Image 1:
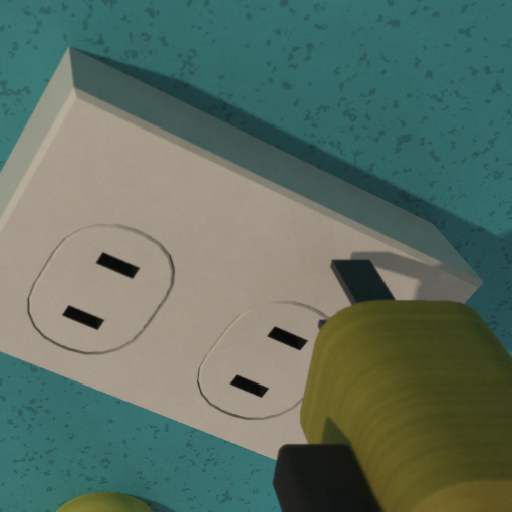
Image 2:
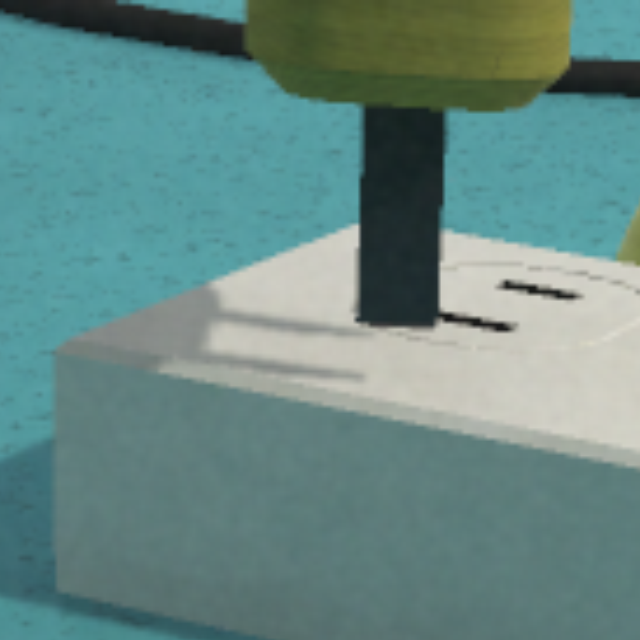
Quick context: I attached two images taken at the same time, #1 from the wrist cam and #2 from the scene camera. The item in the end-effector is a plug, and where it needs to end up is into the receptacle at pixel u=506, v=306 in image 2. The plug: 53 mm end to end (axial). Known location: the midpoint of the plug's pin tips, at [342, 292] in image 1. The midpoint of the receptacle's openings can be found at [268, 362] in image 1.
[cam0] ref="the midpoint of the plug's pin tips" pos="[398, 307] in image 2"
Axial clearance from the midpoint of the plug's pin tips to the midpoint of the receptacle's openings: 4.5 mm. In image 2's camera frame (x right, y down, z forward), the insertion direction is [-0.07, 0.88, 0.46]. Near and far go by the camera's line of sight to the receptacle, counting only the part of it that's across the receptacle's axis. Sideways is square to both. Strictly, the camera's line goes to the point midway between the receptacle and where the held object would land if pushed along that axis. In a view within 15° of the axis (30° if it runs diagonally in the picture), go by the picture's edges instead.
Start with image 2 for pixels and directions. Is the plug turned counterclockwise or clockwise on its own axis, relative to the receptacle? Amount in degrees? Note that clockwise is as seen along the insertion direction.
counterclockwise, 27°
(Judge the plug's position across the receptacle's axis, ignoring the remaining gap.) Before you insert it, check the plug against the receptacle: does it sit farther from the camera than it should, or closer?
Closer
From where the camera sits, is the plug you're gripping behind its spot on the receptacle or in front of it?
In front
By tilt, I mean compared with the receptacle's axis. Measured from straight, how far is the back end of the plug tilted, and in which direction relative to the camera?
2°, away from the camera
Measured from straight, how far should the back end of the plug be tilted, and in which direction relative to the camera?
2°, toward the camera
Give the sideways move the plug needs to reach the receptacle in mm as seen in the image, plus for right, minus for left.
+8.9 mm
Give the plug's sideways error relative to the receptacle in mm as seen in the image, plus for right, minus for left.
-8.9 mm
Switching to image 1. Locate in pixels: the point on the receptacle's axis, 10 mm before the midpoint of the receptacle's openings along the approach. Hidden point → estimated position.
[283, 401]
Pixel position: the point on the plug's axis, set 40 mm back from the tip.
[450, 488]
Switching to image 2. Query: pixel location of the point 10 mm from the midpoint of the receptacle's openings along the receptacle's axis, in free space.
[512, 187]
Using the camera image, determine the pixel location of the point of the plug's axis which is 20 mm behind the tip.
[408, 47]
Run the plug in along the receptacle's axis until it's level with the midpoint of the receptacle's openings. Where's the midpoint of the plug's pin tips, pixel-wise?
[396, 363]
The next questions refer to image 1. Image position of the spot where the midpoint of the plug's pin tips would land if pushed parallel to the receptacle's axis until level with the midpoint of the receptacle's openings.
[333, 277]
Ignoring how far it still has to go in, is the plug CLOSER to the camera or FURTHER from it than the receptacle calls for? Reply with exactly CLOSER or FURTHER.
CLOSER
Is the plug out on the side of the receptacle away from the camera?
No
